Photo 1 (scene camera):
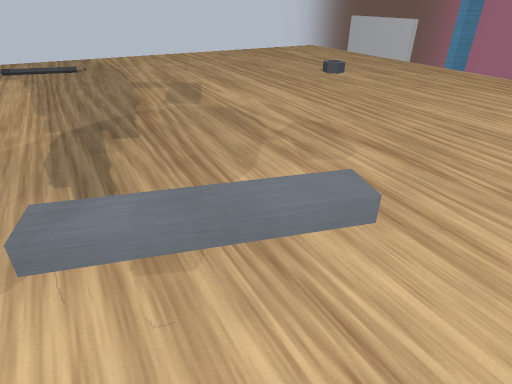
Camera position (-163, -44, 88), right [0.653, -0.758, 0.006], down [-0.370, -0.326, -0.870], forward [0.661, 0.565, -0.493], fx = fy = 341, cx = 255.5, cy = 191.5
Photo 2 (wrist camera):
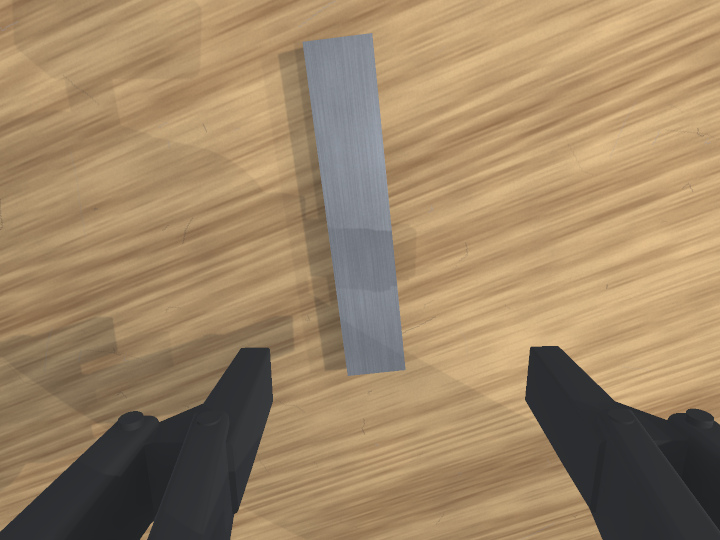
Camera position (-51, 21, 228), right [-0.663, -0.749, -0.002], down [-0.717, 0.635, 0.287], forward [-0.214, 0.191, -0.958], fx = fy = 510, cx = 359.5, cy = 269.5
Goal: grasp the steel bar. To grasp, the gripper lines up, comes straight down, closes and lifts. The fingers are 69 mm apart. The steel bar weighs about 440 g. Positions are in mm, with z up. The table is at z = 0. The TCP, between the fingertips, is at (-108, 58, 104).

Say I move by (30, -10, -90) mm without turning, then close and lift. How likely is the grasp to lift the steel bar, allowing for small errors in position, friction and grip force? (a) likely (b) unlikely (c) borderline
c
